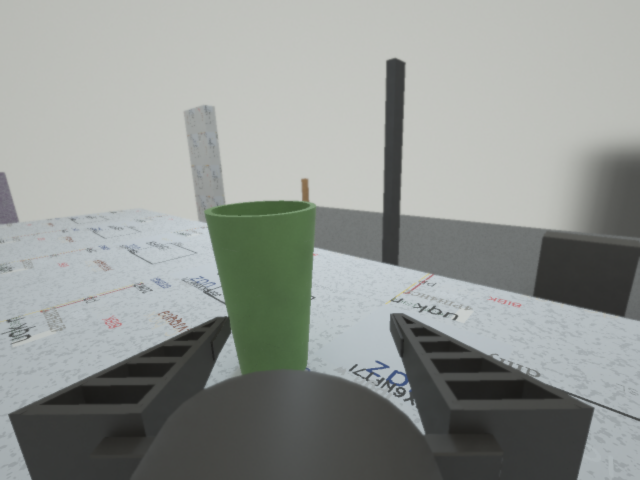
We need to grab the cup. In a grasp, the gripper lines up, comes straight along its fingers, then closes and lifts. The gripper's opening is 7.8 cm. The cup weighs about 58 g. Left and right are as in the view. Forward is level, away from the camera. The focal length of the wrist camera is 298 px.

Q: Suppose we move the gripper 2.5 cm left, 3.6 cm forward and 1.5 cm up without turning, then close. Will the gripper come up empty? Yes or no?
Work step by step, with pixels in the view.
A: Open fingertips: [203, 271] and [334, 268]
Their height above the table: 6.9 cm
Way in: clear.
The fingers overlap it by 2.2 cm from their tips.
Width at the pads: 5.4 cm
Once gripped, the pads press on it about 10° from head-on.
Weight: about 58 g
Center of mass: [268, 292]
The pads can hold that.
Answer: No
